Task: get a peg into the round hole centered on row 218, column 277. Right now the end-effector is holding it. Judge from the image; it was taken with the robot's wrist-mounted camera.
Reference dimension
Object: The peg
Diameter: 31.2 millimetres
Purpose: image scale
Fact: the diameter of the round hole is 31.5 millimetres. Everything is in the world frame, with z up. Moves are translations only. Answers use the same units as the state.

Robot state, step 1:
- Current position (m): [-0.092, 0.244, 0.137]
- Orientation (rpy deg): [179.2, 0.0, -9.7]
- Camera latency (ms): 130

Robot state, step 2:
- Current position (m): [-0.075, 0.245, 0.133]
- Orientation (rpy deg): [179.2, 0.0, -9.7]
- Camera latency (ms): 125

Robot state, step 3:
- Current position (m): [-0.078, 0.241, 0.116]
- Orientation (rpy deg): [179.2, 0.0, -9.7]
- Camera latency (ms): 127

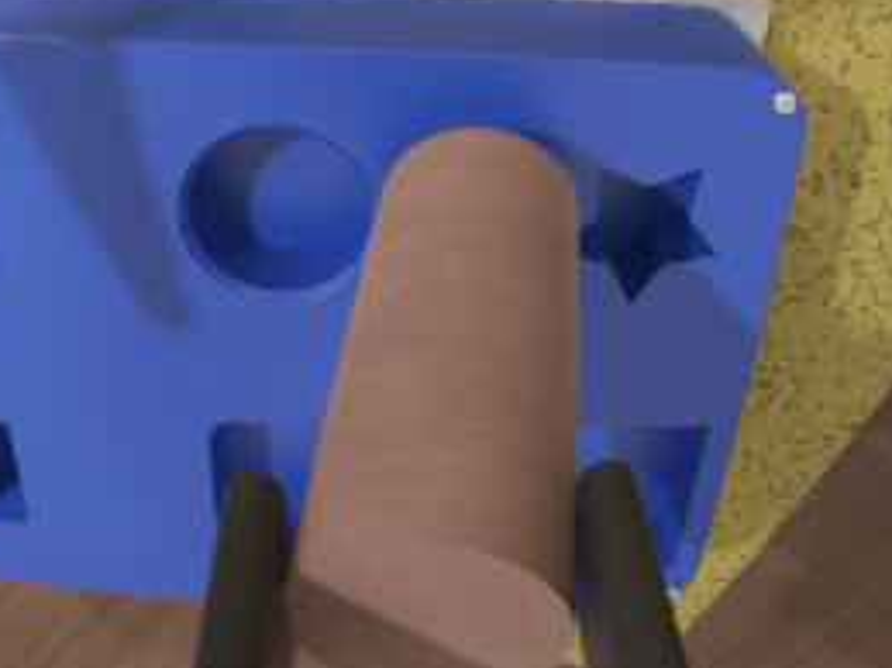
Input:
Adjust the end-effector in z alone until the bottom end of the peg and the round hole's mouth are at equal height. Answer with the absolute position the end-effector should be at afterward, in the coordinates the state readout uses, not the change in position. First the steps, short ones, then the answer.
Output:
Now at [-0.078, 0.241, 0.116]
Move by [0.000, 0.000, -0.009]
x: -0.078 + 0.000 = -0.078
y: 0.241 + 0.000 = 0.241
z: 0.116 - 0.009 = 0.107
=> [-0.078, 0.241, 0.107]
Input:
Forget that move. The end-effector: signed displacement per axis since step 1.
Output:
[0.014, -0.003, -0.021]
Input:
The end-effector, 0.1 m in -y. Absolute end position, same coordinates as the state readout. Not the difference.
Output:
[-0.078, 0.141, 0.116]
